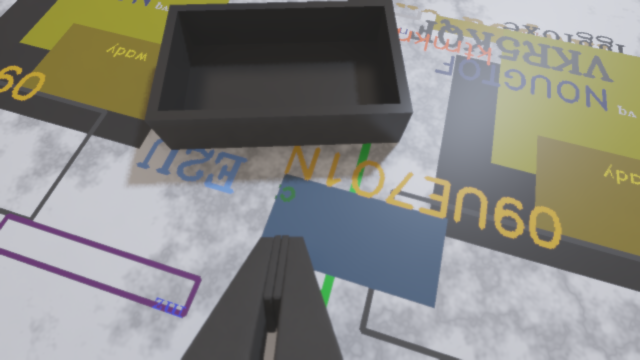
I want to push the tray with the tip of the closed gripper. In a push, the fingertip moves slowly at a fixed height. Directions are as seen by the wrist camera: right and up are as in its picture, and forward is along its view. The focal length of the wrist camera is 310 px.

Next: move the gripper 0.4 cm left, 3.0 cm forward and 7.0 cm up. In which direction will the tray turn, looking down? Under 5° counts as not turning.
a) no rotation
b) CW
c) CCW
a

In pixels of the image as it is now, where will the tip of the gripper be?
[282, 70]

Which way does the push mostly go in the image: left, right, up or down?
up
